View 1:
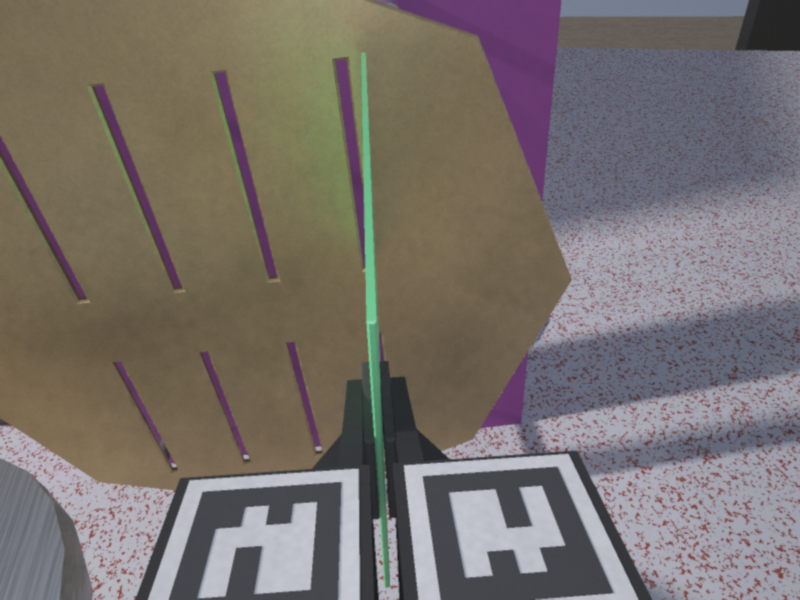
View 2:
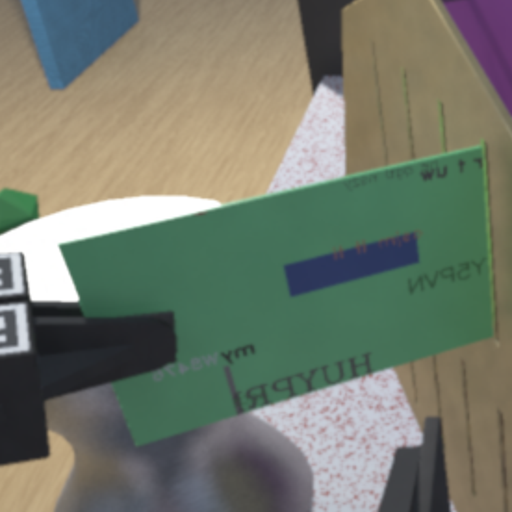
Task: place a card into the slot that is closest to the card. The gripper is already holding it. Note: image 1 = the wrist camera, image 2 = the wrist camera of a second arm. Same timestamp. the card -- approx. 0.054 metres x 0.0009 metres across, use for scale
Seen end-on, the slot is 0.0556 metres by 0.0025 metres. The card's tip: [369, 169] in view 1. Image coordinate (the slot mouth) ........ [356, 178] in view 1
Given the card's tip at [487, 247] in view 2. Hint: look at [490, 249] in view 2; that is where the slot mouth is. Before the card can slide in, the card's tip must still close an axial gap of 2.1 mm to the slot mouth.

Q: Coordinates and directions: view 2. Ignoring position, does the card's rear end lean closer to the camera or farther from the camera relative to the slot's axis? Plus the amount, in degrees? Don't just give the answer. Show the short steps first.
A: If it were straight, the card would be seen about 71° from end-on
It's seen about 73° from end-on
Its rear end leans 73 - 71 = 2° farther from the camera, so its leading end points closer to the camera
Answer: Farther, 2°
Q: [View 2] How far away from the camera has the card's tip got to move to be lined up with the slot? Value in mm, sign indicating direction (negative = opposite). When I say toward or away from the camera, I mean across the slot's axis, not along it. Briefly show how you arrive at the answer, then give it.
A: View 2: leading end at [487, 247], slot at [490, 249]
View 1: leading end at [369, 169], slot at [356, 178]
Let g be the gap along the axis, d the offset away from view 2's camera, and s the offset downward in view 2
s ≈ -0.4 mm
In view 2 it looks 0.5 mm out along the axis: 0.94 g + 0.33 d = 0.5
In view 1 it looks 3.3 mm across the axis (right is positive): -0.8 d + 0.6 s = 3.3
Solving: g = 2.1 mm, d = -4.4 mm
Answer: 4.4
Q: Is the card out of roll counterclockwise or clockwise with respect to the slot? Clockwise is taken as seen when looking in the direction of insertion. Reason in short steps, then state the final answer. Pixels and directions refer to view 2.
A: Across its leading end, its midline runs from [482, 151] to [492, 331]
Matched to the slot, that would run from [479, 148] to [495, 334]
So it's rolled about 3° clockwise
Answer: Clockwise
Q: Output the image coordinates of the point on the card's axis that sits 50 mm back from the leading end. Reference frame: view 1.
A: [374, 300]
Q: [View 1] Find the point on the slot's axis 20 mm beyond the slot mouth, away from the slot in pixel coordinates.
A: [358, 218]
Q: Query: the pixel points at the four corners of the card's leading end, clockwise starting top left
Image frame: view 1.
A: [361, 59], [365, 58], [375, 256], [372, 257]
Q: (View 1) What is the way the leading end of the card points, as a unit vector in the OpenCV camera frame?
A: [-0.05, -0.63, 0.78]
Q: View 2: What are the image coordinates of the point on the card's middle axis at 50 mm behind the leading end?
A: [276, 305]
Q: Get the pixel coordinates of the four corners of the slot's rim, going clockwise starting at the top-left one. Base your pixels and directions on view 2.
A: [481, 141], [486, 145], [497, 344], [493, 339]
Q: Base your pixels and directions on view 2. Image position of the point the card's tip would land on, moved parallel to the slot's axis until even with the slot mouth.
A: [495, 245]
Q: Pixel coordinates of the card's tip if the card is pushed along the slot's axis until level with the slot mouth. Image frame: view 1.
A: [369, 166]
